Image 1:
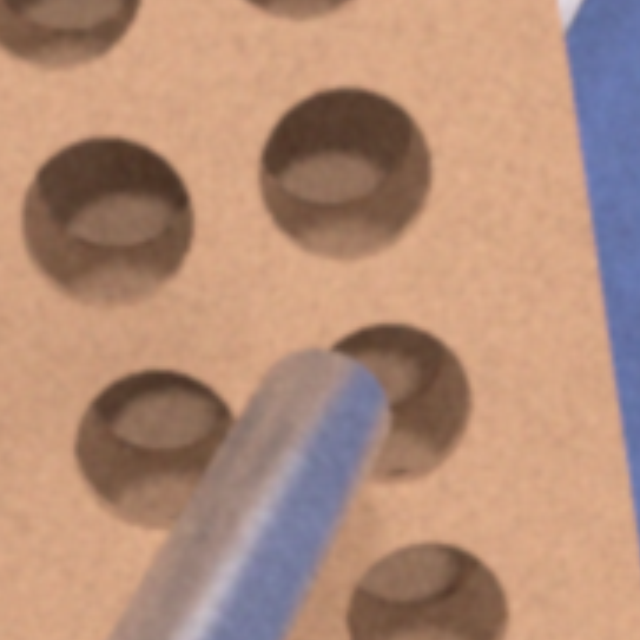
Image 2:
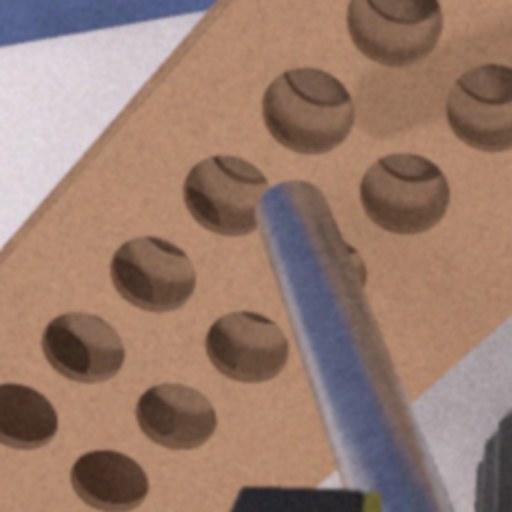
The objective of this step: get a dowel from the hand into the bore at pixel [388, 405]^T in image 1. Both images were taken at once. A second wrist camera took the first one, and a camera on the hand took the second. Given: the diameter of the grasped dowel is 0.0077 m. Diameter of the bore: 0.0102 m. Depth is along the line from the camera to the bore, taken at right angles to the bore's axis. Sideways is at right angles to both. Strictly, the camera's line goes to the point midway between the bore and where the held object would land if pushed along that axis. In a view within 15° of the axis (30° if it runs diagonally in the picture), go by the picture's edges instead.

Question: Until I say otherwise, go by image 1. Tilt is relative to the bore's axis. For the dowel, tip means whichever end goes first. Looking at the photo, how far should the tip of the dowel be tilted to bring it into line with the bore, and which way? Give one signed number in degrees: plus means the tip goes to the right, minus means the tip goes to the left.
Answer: -20°
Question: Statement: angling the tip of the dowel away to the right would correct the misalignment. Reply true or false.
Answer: false
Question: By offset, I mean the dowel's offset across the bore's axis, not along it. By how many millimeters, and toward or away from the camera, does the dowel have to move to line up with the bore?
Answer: 4.6 mm away from the camera.
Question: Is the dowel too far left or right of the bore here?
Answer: left
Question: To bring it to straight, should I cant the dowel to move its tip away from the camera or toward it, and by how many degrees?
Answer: Tip away from the camera, 8°
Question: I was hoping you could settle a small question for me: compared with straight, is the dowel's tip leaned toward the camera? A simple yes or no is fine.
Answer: Yes
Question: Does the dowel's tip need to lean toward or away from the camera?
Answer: It needs to lean away from the camera.
